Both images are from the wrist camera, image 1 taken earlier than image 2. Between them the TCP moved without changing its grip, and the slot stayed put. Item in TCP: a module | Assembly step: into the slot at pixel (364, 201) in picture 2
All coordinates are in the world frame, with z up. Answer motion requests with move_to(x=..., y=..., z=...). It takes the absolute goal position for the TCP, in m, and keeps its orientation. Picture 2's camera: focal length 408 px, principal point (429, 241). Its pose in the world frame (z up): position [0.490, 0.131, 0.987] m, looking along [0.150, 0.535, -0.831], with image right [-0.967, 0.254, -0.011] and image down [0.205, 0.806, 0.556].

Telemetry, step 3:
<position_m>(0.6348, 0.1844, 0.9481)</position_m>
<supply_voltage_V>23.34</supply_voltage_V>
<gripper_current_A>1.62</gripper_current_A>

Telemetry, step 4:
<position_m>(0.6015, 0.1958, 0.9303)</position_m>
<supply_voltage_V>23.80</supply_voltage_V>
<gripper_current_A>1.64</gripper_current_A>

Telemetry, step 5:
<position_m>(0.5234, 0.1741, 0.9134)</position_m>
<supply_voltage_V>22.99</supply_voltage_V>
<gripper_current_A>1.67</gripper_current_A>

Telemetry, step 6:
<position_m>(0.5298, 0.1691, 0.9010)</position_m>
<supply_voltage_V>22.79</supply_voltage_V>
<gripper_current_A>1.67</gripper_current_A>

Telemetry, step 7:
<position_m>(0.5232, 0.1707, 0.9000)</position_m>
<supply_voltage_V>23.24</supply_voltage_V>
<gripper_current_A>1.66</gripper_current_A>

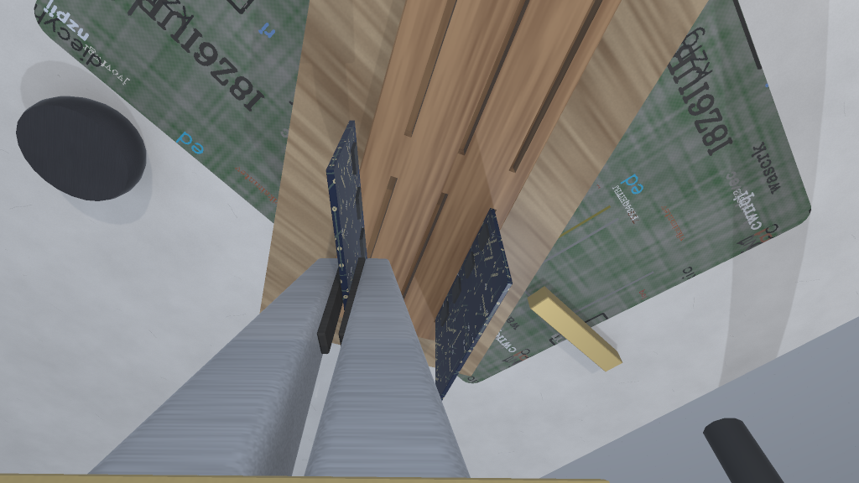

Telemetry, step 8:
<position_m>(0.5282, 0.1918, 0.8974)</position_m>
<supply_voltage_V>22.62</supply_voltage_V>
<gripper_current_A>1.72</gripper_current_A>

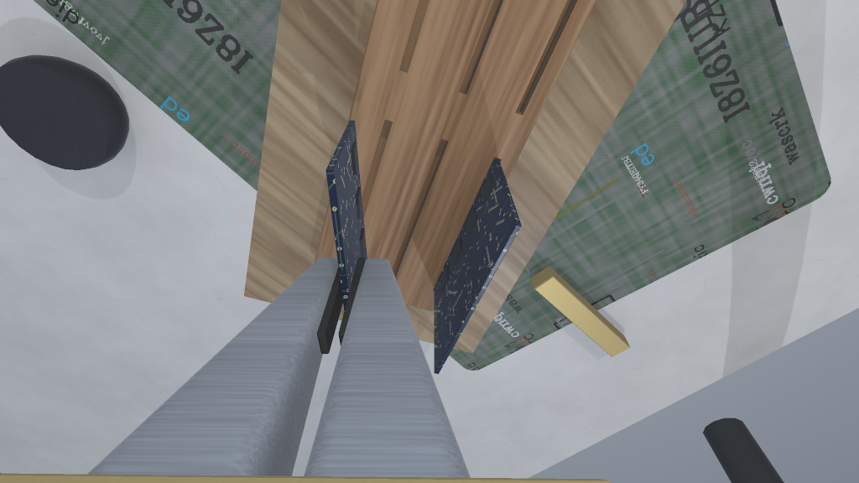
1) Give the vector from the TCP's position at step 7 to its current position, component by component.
(0.0050, 0.0211, -0.0026)
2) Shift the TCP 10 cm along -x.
move_to(x=0.4282, y=0.1918, z=0.8974)
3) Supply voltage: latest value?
22.62 V
